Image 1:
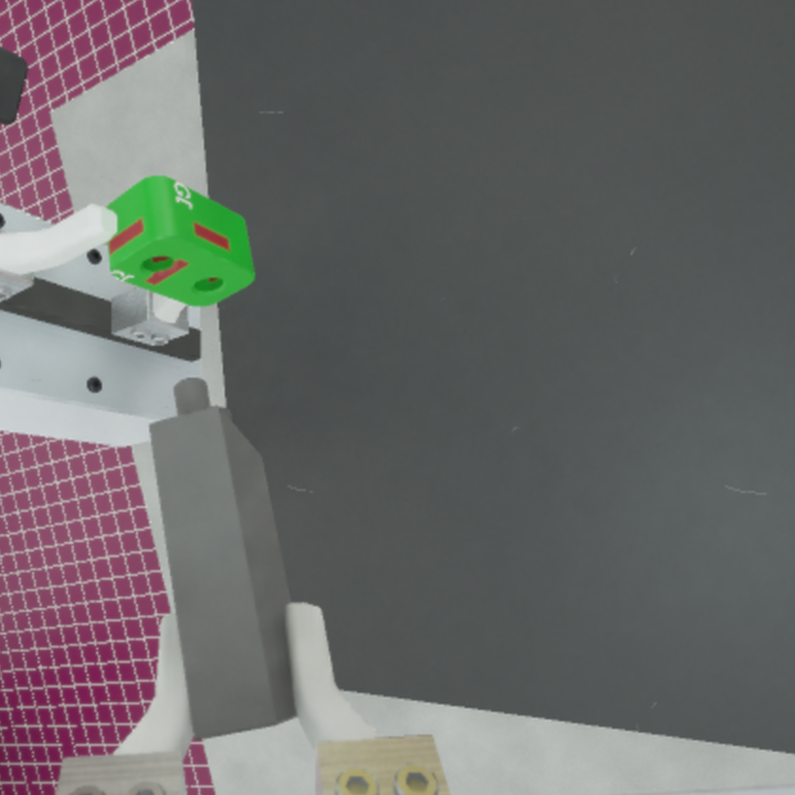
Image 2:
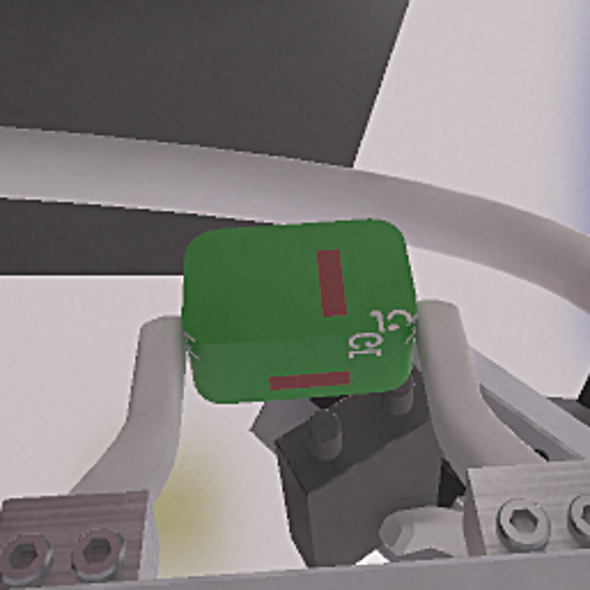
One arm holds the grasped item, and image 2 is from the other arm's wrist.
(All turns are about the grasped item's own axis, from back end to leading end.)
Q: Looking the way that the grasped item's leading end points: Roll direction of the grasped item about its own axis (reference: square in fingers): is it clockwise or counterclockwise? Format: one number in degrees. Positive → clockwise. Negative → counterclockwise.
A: -14
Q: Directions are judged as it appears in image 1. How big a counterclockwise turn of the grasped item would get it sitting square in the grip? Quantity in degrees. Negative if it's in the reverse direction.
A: -14
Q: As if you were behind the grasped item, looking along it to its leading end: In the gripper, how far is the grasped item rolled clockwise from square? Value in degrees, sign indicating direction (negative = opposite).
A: -14
